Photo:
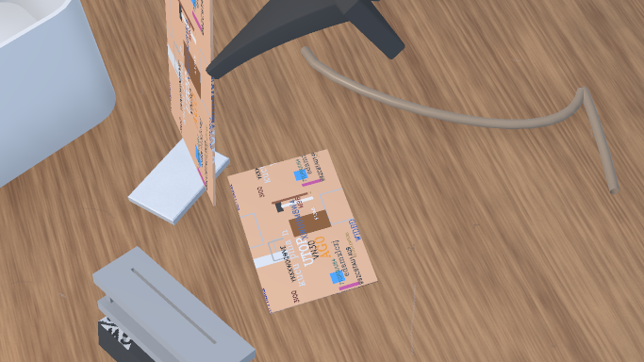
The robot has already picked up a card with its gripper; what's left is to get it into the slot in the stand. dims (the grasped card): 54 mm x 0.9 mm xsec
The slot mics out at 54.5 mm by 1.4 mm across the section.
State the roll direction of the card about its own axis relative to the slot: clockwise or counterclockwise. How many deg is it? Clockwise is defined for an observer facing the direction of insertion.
Clockwise, 24°
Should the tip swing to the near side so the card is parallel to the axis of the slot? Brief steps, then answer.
Tip at [192, 157]
50 mm back along its center line: [188, 43]
If it were straight, that would be at [186, 48]
The difference has a component of 4.8 px to the far side
At about 1.92 px/mm, that's 4.8 / 1.92 = 2.5 mm
Its rear end leans asin(2.5 / 50) = 3° that way, so its tip points to the near side
=> No
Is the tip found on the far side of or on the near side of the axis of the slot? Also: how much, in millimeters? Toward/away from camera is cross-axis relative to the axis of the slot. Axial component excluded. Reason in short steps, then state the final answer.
Tip at [192, 157], slot at [172, 305]
Gap along the axis ≈ 84.1 mm
Pushed straight in, it lands at [200, 297]
Its miss has a component of 5.6 px to the far side
Scale that way ≈ 1.85 px/mm
Offset = 5.6 / 1.85 = 3.0 mm
=> Far side, 3.0 mm
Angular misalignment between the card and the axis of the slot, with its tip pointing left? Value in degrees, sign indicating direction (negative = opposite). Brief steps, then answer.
Tip at [192, 157]
50 mm back along its center line: [188, 43]
If it were straight, that would be at [186, 48]
The difference has a component of 2.6 px right
At about 3.09 px/mm, that's 2.6 / 3.09 = 0.8 mm
Its rear end leans asin(0.8 / 50) = 1° that way, so its tip points left
=> 1
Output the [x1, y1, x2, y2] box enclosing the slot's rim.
[131, 269, 215, 343]
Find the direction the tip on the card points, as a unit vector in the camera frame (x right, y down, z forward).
[-0.13, 0.68, 0.72]
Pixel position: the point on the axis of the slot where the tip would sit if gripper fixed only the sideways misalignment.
[159, 164]
